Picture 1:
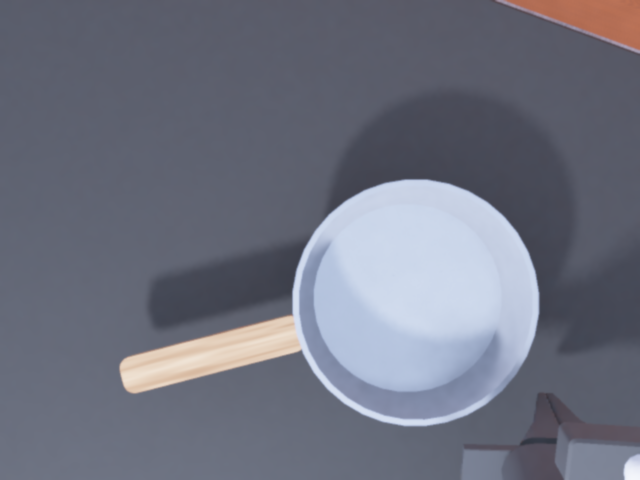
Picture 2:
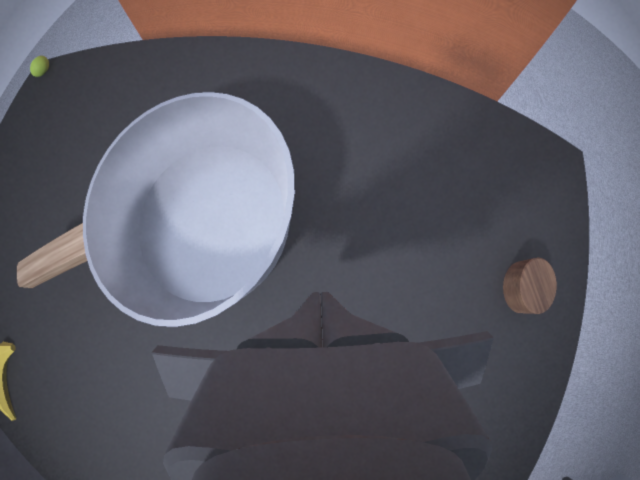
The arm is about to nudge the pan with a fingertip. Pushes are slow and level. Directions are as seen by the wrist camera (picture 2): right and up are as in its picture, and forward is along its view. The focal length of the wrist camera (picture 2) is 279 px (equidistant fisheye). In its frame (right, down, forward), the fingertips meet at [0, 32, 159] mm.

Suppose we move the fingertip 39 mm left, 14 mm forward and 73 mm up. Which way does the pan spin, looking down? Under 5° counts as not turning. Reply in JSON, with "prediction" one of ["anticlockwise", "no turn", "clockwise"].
{"prediction": "anticlockwise"}
